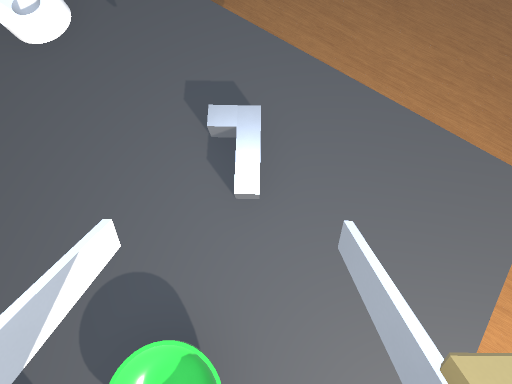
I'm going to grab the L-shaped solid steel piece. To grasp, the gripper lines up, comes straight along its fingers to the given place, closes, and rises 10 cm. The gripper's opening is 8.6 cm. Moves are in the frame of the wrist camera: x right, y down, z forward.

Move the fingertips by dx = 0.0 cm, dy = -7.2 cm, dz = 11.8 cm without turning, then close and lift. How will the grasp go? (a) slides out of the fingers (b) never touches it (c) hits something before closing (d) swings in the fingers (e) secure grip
b
